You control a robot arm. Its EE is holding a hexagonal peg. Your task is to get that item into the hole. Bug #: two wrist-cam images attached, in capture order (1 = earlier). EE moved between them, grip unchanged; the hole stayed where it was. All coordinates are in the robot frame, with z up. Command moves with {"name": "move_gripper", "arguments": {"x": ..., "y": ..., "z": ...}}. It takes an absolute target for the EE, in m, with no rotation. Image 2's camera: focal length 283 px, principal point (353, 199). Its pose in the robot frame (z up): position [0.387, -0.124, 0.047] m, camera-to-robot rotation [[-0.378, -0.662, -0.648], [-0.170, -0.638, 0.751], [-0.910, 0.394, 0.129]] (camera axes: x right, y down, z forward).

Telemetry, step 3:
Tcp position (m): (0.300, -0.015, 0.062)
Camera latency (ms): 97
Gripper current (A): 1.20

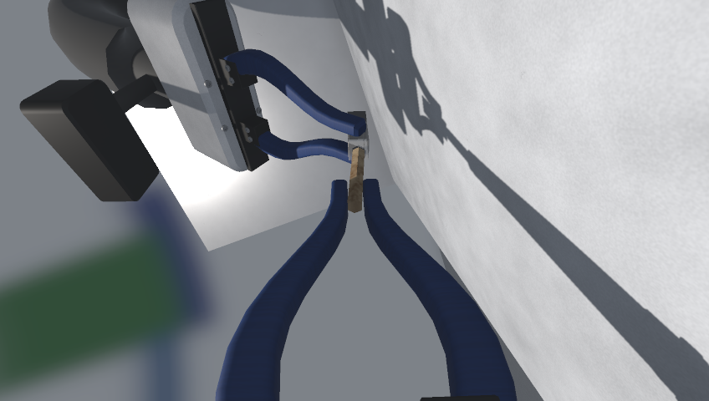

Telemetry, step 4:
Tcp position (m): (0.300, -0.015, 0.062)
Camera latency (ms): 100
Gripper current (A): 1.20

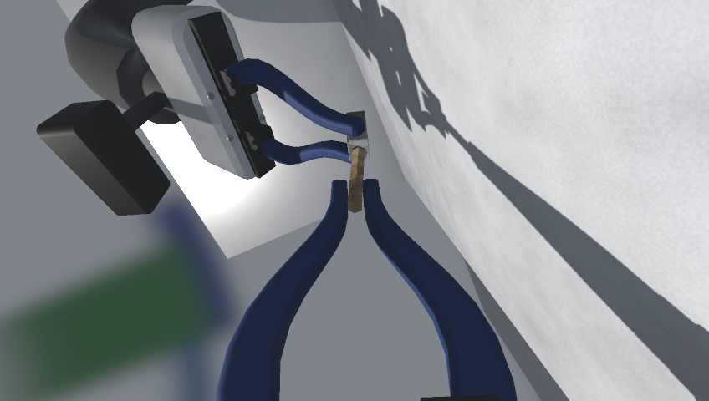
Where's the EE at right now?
(0.300, -0.015, 0.062)
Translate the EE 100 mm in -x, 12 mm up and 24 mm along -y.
{"name": "move_gripper", "arguments": {"x": 0.200, "y": -0.039, "z": 0.074}}
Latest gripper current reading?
1.20 A
